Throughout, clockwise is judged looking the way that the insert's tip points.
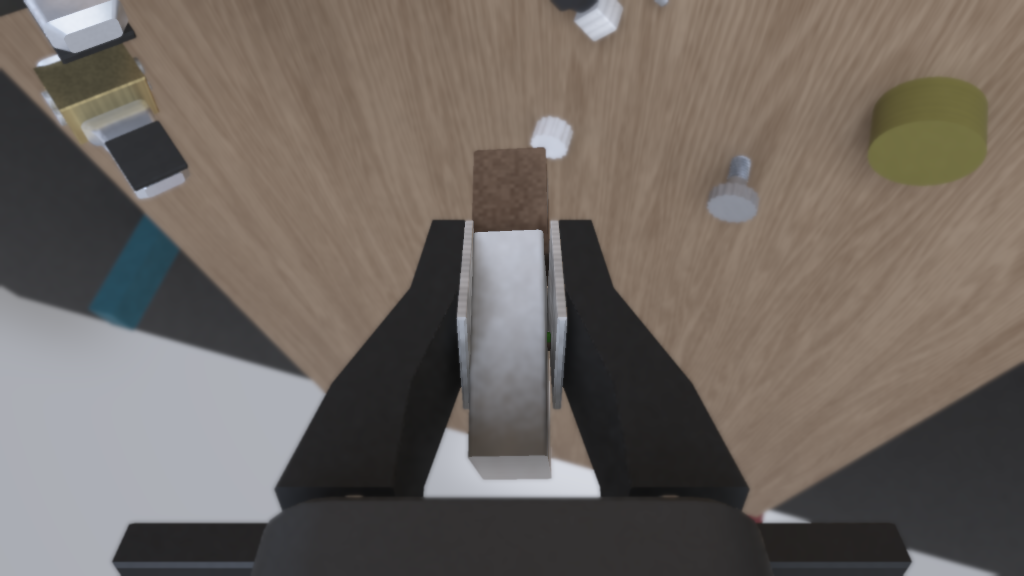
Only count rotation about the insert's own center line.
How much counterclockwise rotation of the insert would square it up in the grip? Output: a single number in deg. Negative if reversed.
-4.8

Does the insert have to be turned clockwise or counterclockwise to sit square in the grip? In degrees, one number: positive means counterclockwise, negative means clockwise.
-4.8
